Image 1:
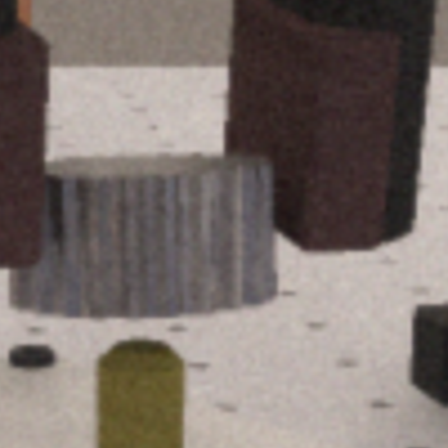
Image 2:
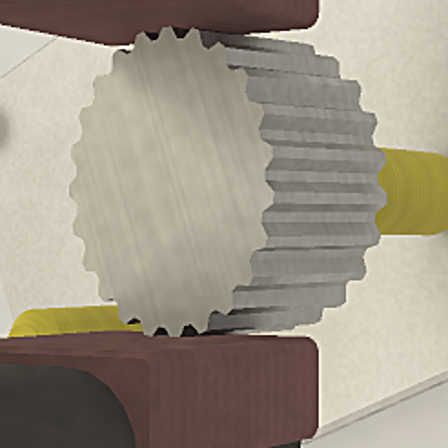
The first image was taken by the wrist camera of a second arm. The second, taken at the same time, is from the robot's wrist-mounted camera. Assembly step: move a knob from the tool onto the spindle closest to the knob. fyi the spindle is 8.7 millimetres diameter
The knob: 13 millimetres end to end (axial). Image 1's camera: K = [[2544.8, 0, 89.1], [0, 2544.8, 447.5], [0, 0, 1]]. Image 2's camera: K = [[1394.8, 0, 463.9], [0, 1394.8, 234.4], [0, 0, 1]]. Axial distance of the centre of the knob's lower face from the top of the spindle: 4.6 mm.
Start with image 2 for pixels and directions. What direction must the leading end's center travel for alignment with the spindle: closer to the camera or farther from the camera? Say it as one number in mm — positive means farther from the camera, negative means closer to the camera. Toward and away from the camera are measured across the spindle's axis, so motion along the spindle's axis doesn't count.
0
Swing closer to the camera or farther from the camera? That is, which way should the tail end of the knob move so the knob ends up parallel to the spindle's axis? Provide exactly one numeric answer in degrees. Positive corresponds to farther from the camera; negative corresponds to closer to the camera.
-6
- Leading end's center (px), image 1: (142, 300)
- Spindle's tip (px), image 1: (141, 346)
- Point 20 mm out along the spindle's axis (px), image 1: (146, 143)
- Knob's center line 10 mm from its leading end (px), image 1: (140, 197)
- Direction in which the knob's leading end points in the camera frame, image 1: [0.03, 0.98, 0.19]
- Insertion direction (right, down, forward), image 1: [-0.02, 0.96, 0.30]
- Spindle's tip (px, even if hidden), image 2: (311, 187)
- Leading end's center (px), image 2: (279, 185)
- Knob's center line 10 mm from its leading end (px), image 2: (193, 183)
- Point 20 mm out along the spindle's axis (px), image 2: (157, 179)
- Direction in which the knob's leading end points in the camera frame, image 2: [0.62, -0.01, 0.78]
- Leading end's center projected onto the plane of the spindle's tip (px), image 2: (311, 187)
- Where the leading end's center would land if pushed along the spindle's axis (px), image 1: (141, 345)
